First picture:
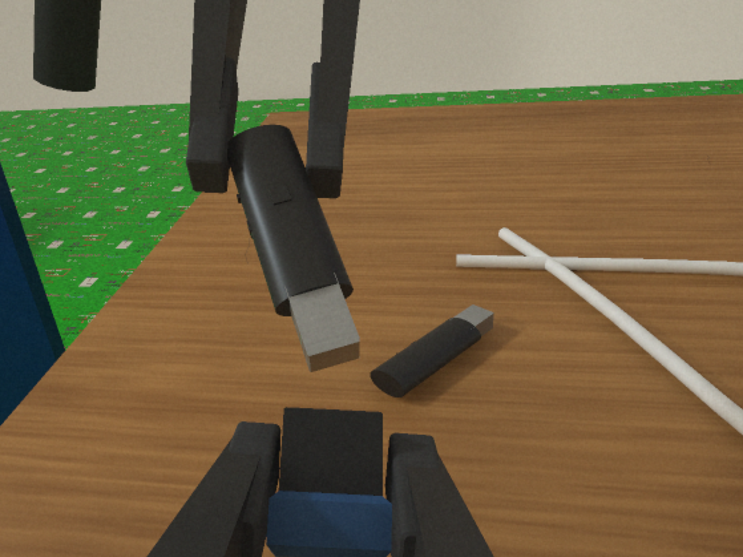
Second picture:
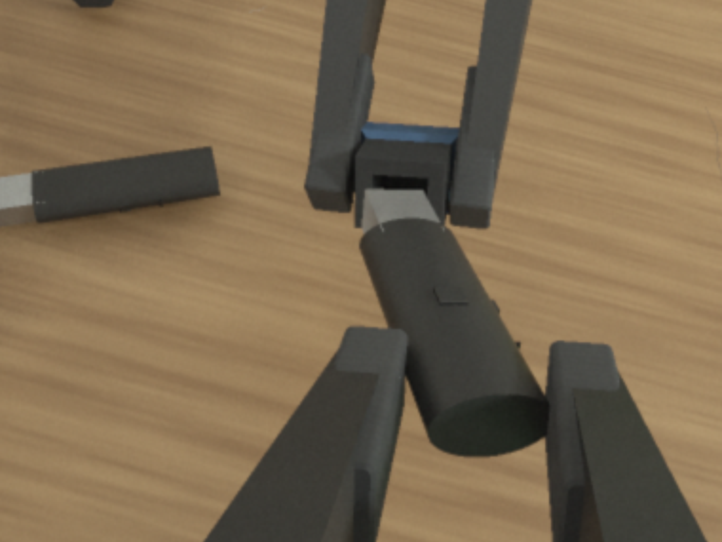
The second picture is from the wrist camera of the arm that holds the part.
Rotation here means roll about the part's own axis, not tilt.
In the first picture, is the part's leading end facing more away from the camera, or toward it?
toward
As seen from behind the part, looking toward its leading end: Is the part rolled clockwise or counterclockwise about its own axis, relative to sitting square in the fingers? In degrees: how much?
clockwise, 5 degrees
